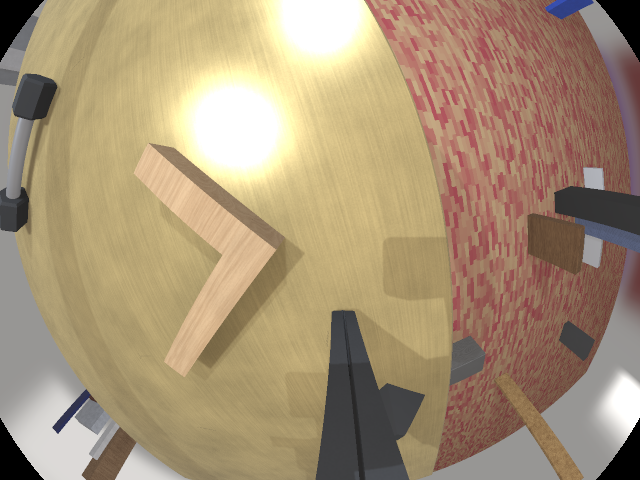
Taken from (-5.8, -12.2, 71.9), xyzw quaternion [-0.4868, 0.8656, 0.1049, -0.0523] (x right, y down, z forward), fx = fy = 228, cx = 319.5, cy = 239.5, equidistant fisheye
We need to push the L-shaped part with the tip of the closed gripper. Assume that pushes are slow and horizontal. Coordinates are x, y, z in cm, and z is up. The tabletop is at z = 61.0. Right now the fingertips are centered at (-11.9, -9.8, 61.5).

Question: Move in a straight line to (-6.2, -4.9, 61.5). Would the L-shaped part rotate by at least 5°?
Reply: No.

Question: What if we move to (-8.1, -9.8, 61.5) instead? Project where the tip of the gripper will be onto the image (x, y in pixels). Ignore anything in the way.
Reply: (304, 255)
